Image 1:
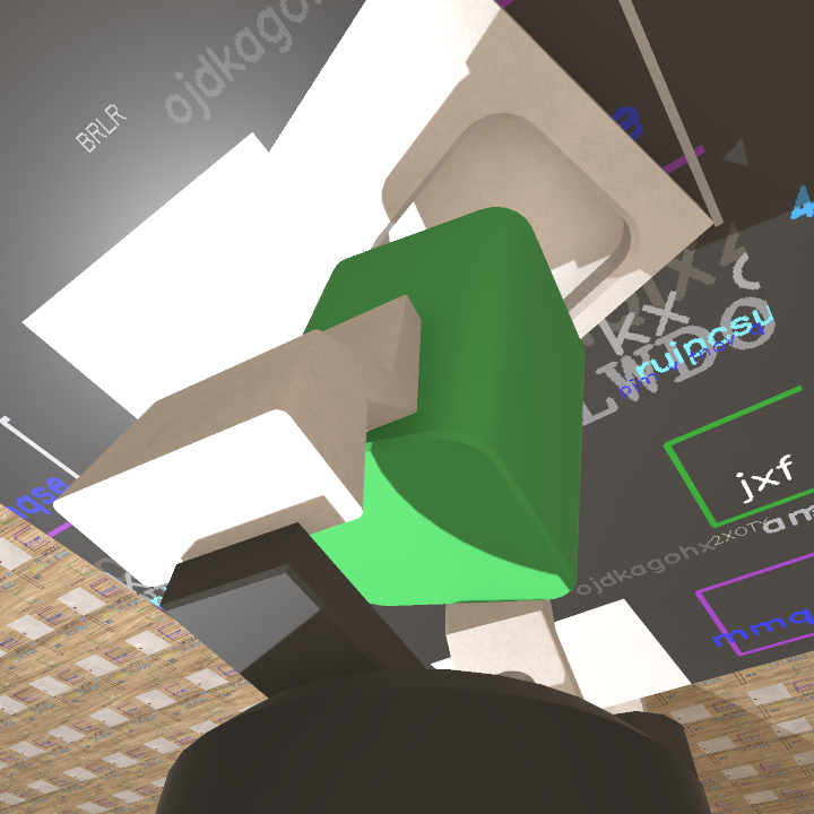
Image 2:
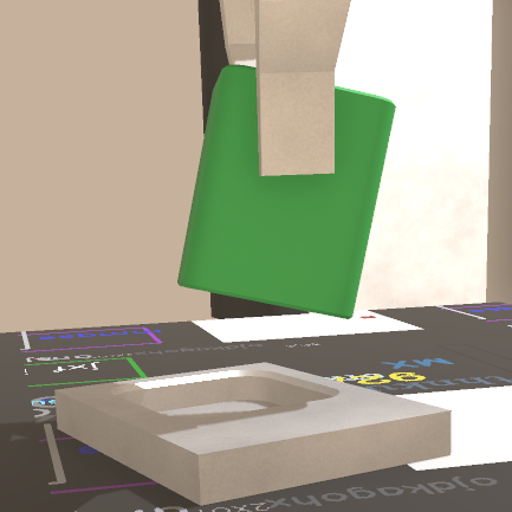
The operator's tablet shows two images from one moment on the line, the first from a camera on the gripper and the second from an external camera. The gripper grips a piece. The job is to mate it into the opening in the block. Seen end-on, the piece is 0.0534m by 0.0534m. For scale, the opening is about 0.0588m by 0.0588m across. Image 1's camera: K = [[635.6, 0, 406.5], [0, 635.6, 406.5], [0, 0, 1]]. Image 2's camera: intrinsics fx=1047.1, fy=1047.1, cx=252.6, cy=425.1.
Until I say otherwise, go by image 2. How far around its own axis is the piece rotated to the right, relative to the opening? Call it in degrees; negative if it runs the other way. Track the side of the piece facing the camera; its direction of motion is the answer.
-24

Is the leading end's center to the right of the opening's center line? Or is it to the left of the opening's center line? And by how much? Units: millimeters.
Right, 13.2 mm

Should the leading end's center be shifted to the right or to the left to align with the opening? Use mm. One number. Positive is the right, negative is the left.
-13.2

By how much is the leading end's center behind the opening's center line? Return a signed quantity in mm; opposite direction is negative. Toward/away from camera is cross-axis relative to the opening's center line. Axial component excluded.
-1.4

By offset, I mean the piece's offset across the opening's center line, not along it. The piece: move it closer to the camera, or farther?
Farther

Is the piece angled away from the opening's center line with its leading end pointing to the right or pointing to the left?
Left

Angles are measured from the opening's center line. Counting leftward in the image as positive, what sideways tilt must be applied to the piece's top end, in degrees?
13°

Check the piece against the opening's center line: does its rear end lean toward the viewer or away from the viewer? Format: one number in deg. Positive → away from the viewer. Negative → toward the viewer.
6

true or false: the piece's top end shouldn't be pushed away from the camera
true
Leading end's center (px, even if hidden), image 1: (459, 317)
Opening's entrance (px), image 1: (501, 256)
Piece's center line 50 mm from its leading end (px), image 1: (422, 472)
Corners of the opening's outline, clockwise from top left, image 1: (497, 101), (649, 243), (504, 374), (360, 269)
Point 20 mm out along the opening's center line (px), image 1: (507, 288)
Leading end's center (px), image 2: (260, 301)
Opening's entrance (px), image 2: (223, 391)
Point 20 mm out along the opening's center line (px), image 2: (220, 331)
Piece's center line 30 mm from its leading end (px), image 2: (278, 209)
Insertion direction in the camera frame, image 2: [0.03, 0.97, 0.23]
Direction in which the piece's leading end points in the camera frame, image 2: [-0.19, 0.97, 0.12]
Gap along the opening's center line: 29.2 mm
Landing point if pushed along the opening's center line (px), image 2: (262, 390)
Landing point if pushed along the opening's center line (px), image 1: (456, 267)

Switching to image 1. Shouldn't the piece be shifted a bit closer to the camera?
Yes

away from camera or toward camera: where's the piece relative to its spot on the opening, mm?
away from camera, 1.4 mm

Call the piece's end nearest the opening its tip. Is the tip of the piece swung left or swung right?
It's swung right.

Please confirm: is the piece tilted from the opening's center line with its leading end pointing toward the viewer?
Yes

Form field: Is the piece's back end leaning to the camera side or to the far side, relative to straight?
The back end leans 9° to the far side.
